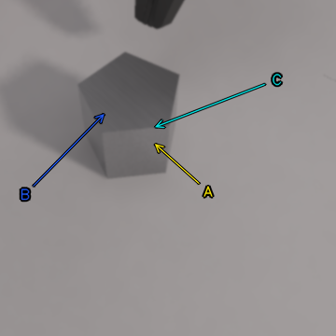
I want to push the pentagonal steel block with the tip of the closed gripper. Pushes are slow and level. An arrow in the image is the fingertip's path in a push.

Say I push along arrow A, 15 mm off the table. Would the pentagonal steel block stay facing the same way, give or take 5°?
Yes.
